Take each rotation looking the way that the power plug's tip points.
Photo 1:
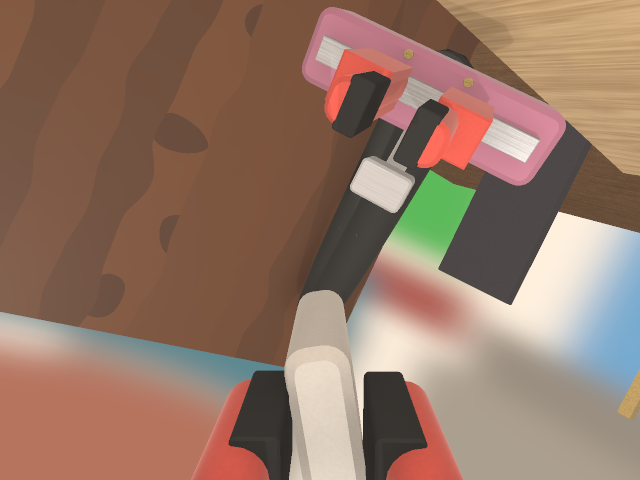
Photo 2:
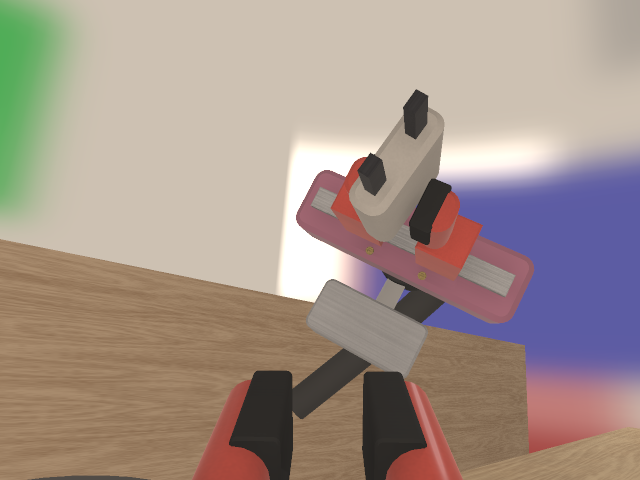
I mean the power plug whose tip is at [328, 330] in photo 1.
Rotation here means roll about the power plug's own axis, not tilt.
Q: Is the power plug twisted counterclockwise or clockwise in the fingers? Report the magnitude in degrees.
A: Counterclockwise, 9°
